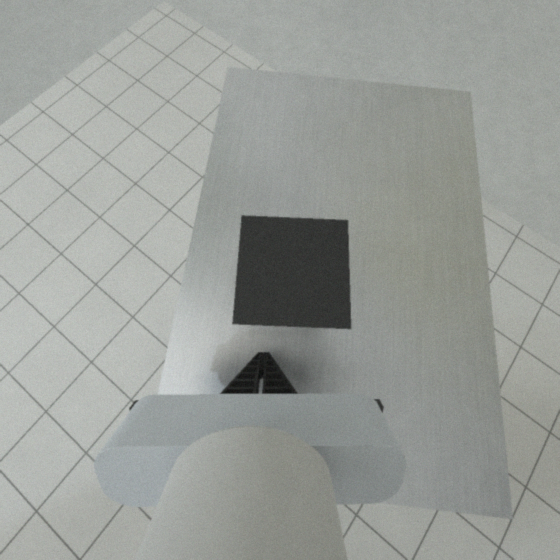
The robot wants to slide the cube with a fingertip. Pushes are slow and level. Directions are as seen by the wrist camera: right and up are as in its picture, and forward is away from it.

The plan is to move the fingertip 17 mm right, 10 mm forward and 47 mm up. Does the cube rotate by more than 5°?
No
